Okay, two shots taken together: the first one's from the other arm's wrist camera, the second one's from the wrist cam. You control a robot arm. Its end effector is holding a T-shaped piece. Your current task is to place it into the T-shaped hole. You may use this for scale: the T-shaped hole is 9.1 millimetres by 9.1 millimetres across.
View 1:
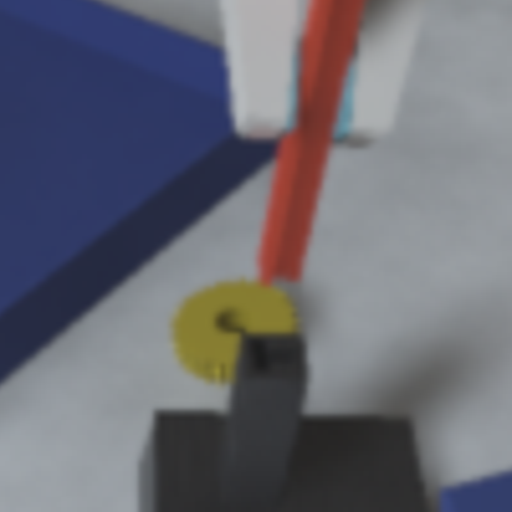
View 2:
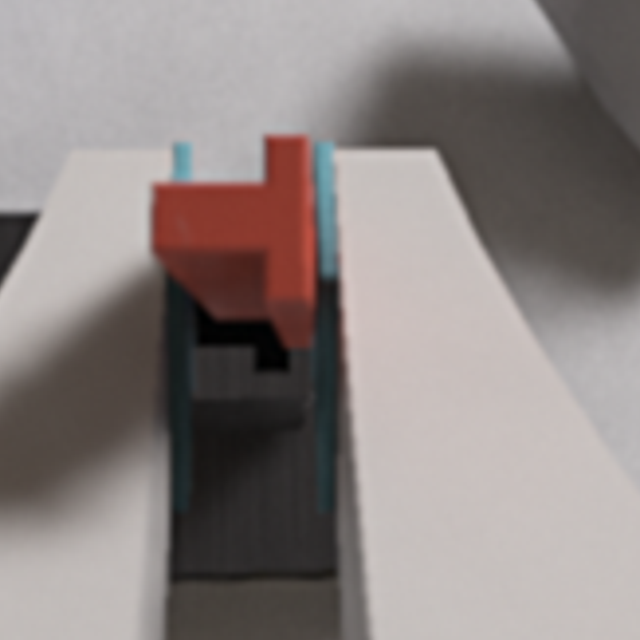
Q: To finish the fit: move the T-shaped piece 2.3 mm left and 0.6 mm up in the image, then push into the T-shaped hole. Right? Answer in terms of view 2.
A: Not yet. Swing the T-shaped piece's rear end 5 deg up in the image, pivoting on its tip. Then make that move, and guide it straight in.
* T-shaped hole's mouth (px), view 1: [275, 355]
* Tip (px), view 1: [278, 275]
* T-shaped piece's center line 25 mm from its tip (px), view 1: [302, 164]
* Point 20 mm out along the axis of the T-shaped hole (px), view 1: [290, 281]
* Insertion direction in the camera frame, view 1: [-0.24, 0.75, 0.61]
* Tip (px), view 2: [266, 297]
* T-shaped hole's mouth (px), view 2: [239, 321]
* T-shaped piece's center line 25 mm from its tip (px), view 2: [258, 279]
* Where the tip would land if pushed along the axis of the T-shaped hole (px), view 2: [265, 328]
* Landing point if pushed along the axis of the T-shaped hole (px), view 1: [263, 352]
